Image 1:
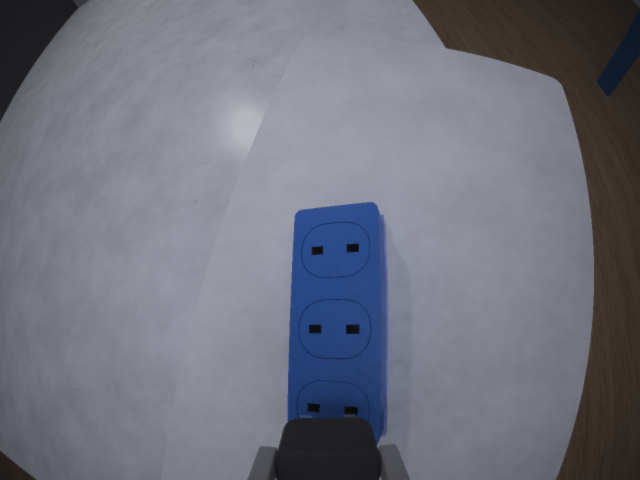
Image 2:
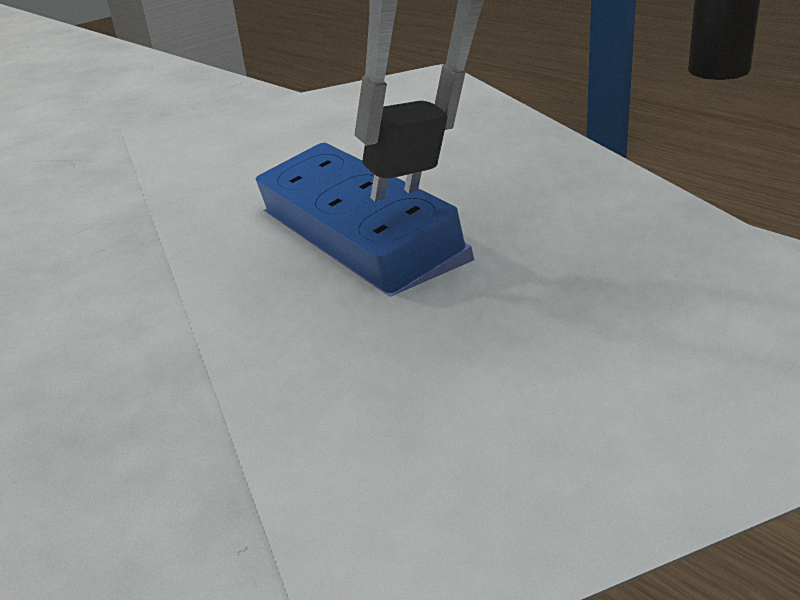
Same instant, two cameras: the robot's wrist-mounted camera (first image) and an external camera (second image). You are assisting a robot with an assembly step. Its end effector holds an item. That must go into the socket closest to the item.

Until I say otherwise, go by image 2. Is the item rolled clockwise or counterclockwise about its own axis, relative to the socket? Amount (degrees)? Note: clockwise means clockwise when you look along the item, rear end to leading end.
0°
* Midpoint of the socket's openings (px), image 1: [331, 409]
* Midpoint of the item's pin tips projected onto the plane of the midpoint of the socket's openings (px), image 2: [400, 218]
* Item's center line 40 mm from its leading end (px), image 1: [328, 463]
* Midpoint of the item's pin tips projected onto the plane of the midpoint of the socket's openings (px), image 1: [335, 411]
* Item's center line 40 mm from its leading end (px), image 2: [406, 126]
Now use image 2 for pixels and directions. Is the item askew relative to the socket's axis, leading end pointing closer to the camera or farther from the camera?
Farther
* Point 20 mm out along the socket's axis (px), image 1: [320, 418]
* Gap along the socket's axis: 14.8 mm
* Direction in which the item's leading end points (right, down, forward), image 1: [0.02, 0.08, 1.00]
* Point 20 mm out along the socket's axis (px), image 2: [388, 187]
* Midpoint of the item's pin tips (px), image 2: [394, 195]
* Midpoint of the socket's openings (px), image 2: [396, 219]
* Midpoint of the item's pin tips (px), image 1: [327, 417]
